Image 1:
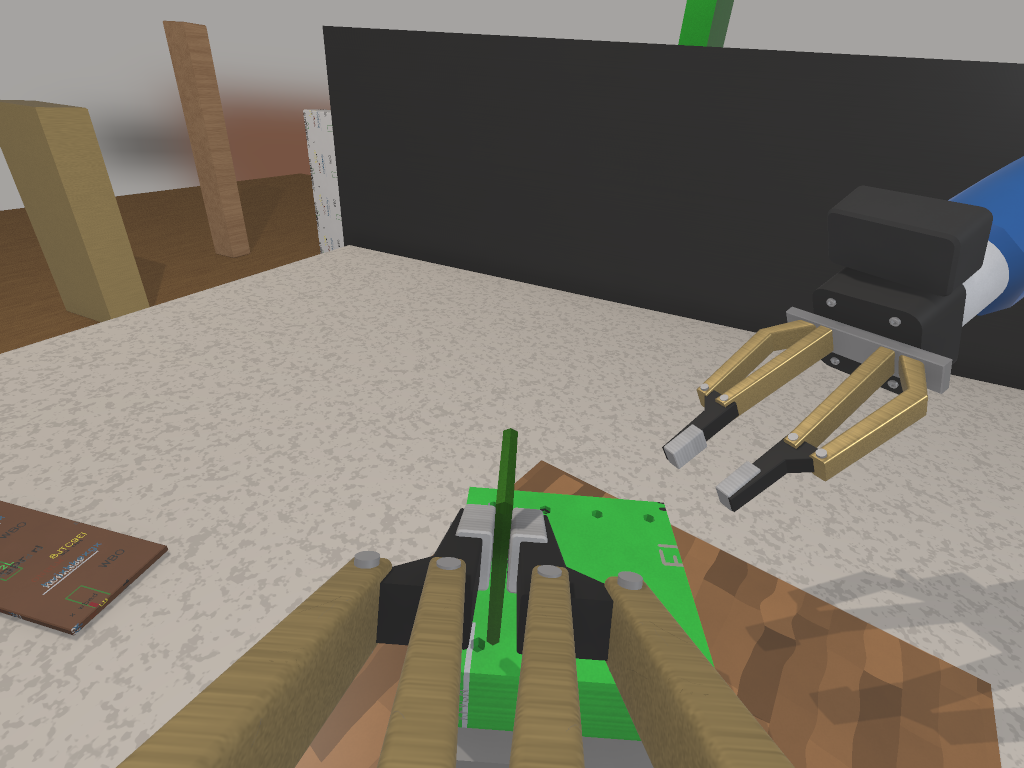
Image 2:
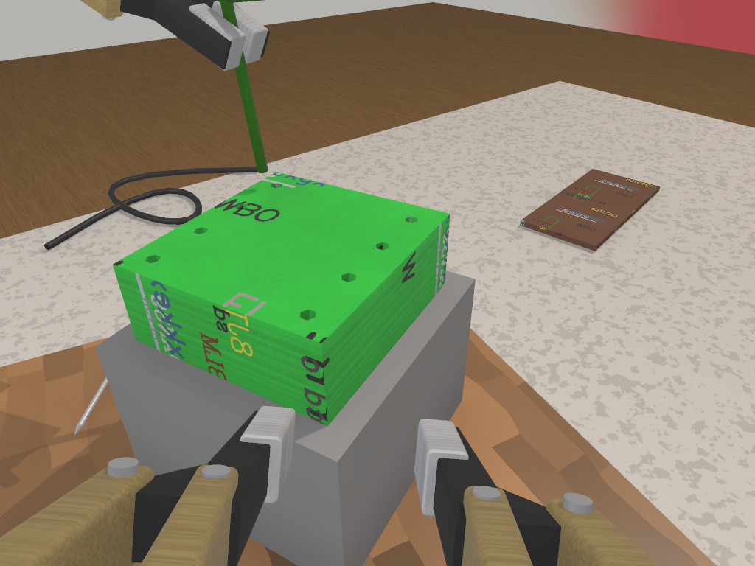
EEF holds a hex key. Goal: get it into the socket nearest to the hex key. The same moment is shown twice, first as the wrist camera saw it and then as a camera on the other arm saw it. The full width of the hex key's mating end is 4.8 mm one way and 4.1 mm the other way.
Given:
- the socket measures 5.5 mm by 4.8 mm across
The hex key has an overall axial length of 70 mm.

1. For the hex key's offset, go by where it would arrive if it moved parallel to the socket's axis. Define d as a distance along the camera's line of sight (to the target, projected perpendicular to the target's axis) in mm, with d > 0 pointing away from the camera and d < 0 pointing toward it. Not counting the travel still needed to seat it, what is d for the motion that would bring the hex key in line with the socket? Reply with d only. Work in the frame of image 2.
2.1
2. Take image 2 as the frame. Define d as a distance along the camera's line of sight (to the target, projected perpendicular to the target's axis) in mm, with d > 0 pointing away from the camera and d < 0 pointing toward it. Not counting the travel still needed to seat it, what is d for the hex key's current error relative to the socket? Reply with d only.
-2.1
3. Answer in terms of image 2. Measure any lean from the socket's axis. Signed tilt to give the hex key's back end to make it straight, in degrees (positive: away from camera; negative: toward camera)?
-4°
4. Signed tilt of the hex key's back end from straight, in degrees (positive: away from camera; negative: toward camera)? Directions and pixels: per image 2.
+4°
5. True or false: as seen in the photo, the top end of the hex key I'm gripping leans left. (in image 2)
True
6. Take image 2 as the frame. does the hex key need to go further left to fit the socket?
no
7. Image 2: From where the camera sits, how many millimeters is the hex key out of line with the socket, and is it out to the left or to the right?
5.1 mm, to the left
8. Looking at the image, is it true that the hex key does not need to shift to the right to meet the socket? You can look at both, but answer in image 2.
No
